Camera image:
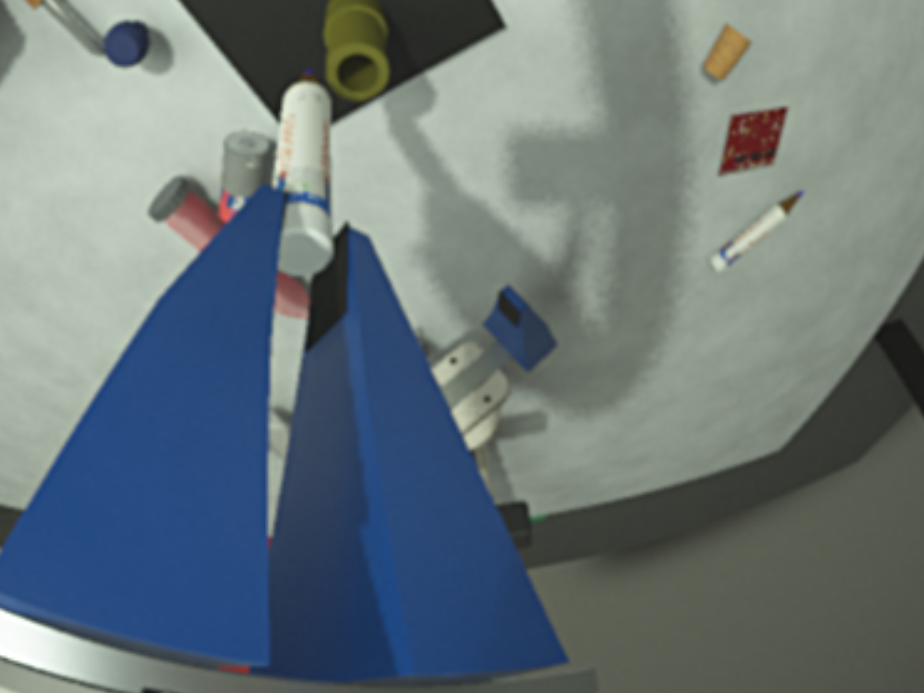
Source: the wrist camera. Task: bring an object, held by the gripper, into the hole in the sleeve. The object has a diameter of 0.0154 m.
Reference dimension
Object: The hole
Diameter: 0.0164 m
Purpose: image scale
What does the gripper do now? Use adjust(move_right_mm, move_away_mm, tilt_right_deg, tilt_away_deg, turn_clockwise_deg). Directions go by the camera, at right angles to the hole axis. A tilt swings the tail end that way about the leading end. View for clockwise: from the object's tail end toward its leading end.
adjust(18.3, 2.1, -2, -1, 0)
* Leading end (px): [309, 71]
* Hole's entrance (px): [357, 73]
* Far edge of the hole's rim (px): [356, 92]
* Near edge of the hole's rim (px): [358, 53]
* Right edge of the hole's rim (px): [379, 74]
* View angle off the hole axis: 24.5°
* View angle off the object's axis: 25.2°
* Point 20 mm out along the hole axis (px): [358, 96]
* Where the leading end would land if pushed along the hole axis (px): [309, 66]
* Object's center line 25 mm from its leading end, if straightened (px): [304, 102]
